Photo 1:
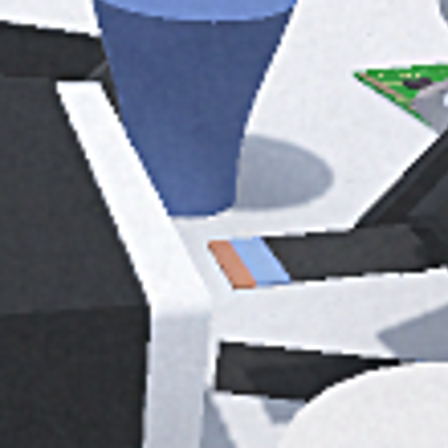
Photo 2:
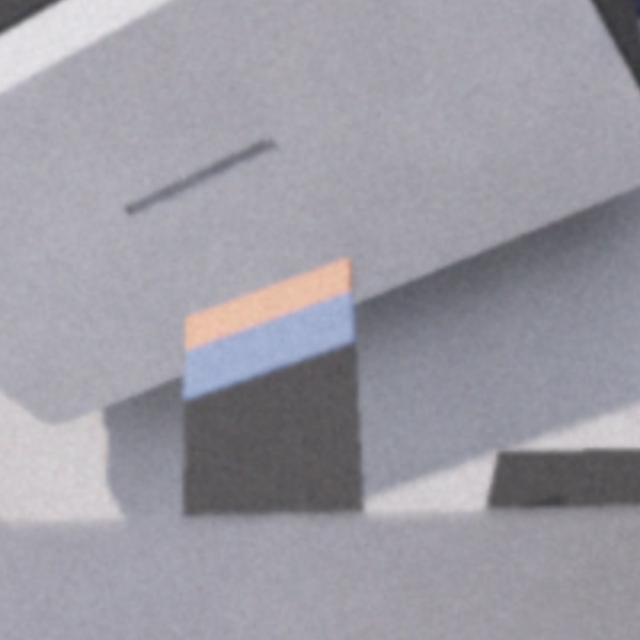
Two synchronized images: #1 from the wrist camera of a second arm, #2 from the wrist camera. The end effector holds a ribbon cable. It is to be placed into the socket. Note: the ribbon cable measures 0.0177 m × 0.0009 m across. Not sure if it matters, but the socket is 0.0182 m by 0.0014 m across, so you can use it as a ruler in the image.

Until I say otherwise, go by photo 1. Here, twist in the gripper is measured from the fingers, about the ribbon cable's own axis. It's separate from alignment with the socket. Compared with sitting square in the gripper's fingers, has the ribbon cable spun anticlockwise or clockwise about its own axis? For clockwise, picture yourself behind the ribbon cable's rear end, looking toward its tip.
anticlockwise
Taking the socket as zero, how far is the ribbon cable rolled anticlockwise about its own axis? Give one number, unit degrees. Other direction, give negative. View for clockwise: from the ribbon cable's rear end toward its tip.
-3
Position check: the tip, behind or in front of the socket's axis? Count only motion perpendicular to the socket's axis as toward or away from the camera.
behind
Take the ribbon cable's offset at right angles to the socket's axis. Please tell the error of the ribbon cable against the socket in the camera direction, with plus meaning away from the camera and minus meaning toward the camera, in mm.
+6.6 mm
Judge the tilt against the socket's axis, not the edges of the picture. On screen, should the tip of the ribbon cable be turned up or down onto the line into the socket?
up
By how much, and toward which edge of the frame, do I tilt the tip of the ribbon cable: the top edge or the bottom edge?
2° toward the top edge
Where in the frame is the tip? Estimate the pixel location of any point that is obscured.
x=220, y=264
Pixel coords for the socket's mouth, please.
x=137, y=279
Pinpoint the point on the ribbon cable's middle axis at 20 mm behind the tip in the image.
x=328, y=254
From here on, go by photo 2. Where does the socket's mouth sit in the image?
x=198, y=179
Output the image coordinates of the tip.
x=267, y=291
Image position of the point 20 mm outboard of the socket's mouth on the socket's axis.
x=200, y=334
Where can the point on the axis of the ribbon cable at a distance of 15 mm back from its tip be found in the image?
x=268, y=417
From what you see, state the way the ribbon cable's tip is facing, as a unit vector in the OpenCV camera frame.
[-0.01, -0.84, 0.54]
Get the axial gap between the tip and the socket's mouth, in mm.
16.3
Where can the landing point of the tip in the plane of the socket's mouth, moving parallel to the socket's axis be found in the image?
x=262, y=166
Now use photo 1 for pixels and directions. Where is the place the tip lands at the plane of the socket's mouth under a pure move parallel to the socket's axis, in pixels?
x=128, y=271
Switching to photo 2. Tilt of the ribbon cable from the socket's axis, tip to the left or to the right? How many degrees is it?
1° right
